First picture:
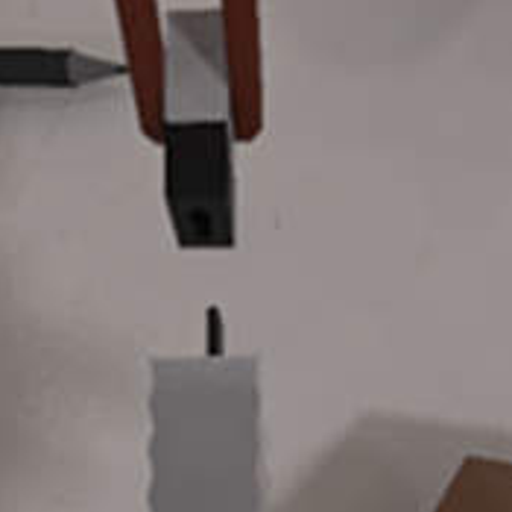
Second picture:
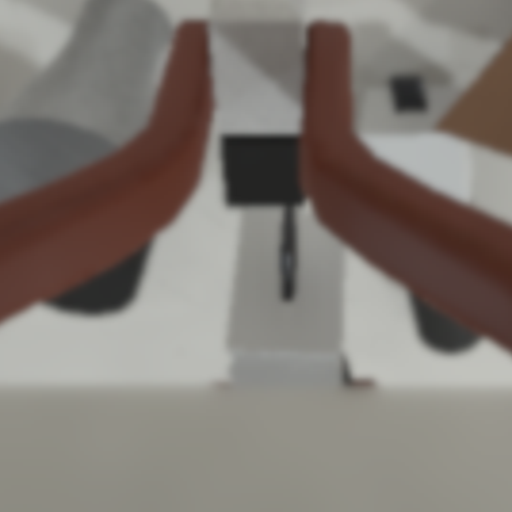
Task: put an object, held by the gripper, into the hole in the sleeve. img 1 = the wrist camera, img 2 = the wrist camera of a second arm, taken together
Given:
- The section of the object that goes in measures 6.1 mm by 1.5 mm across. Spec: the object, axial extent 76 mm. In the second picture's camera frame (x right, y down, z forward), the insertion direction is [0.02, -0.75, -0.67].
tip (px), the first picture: (215, 315)
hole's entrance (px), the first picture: (201, 225)
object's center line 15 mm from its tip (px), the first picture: (214, 442)
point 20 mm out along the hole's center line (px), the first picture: (200, 391)
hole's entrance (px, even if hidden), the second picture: (268, 160)
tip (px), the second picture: (288, 229)
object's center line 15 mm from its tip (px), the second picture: (290, 313)
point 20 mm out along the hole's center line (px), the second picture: (274, 285)
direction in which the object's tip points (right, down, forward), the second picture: [0.02, -0.75, -0.67]
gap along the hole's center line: 11 mm
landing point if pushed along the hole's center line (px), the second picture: (285, 158)
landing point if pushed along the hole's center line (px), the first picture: (215, 227)
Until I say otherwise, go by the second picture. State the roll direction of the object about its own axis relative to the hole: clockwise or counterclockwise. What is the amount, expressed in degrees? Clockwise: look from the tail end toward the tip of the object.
2° counterclockwise
